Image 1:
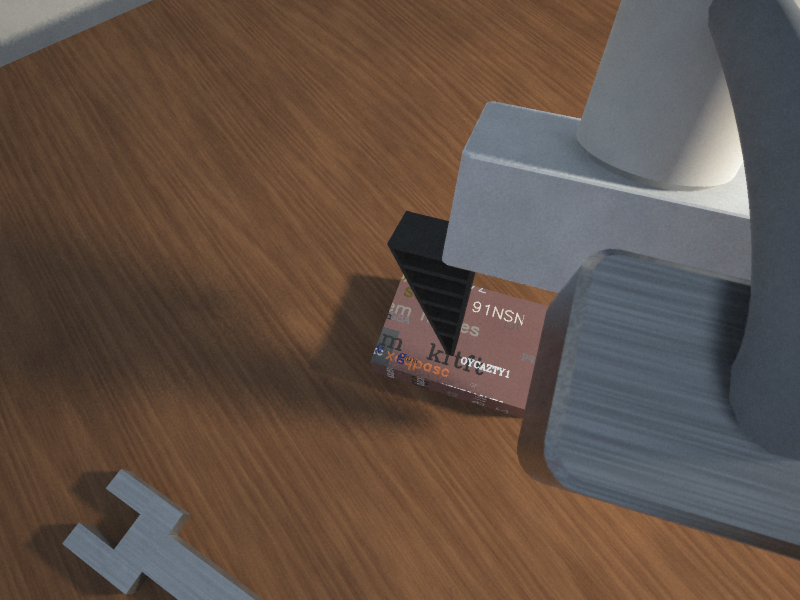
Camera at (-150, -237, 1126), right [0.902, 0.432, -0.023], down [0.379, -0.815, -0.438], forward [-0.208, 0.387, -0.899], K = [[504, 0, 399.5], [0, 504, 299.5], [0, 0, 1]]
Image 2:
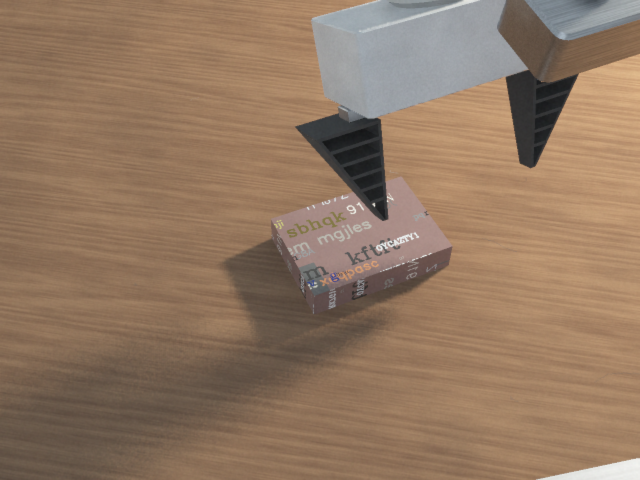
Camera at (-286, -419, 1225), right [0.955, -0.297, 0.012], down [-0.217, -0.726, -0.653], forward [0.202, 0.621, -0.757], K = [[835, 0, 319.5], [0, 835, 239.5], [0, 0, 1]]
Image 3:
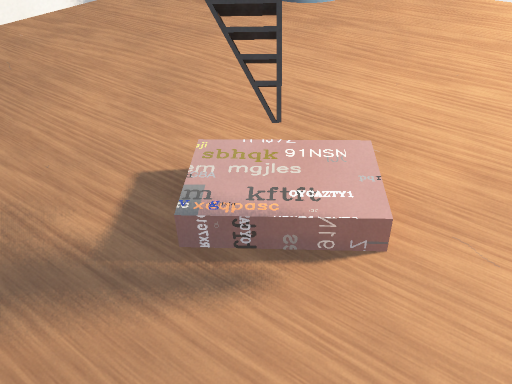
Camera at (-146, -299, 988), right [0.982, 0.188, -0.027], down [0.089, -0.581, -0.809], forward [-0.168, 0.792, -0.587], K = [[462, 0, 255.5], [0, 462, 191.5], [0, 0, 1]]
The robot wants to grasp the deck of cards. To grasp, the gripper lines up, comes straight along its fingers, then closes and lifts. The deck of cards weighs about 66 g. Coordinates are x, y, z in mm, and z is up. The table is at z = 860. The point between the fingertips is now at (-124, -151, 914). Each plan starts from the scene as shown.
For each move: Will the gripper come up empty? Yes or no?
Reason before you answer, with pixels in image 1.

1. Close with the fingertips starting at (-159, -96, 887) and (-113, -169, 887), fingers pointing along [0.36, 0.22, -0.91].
Open fingertips: (509, 274) and (548, 436)
Their height above the table: 27 mm
Way in: clear.
Between the pads: nothing. They close 10 mm short of it.
Answer: Yes

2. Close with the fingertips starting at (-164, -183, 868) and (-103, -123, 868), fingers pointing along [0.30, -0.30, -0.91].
Open fingertips: (433, 424) and (585, 371)
Their height above the table: 8 mm
Way in: clear.
The fingers overlap it by 12 mm from their tips.
They meet a corner or a slope.
That's too steep for friction to hold.
Answer: Yes

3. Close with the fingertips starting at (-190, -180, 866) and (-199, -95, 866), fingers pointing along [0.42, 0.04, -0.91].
Open fingertips: (389, 399) and (440, 265)
Their height above the table: 6 mm
Way in: clear.
The fingers overlap it by 14 mm from their tips.
Width at the pads: 59 mm
Once gripped, the pads press on it head-on.
Weight: about 66 g
Center of mass: (461, 339)
The pads can hold that.
Answer: No

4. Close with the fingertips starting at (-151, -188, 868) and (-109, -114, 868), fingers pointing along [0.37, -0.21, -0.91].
Open fingertips: (452, 446) and (579, 351)
Their height above the table: 8 mm
Way in: clear.
The fingers overlap it by 11 mm from their tips.
They meet a corner or a slope.
That's too steep for friction to hold.
Answer: Yes

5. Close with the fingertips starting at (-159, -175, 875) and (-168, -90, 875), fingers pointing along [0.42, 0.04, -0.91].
Open fingertips: (449, 412) and (494, 270)
Their height above the table: 15 mm
Way in: clear.
The fingers overlap it by 4 mm from their tips.
Width at the pads: 58 mm
Once gripped, the pads press on it head-on.
Weight: about 66 g
Center of mass: (461, 339)
The pads can hold that.
Answer: No

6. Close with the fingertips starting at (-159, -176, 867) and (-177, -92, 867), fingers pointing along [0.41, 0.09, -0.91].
Open fingertips: (448, 417) and (476, 273)
Their height above the table: 7 mm
Way in: clear.
The fingers overlap it by 13 mm from their tips.
Width at the pads: 60 mm
Once gripped, the pads press on it about 5° from head-on.
Weight: about 66 g
Center of mass: (461, 339)
The pads can hold that.
Answer: No

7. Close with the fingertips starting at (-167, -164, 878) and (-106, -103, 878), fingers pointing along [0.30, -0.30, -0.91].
Open fingertips: (444, 383) and (596, 330)
Their height above the table: 18 mm
Way in: a finger hits the deck of cards at (437, 377).
Answer: Yes

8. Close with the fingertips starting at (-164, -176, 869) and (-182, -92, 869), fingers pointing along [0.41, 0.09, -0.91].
Open fingertips: (438, 412) and (468, 269)
Their height above the table: 9 mm
Way in: clear.
The fingers overlap it by 10 mm from their tips.
Width at the pads: 60 mm
Once gripped, the pads press on it about 5° from head-on.
Weight: about 66 g
Center of mass: (461, 339)
The pads can hold that.
Answer: No
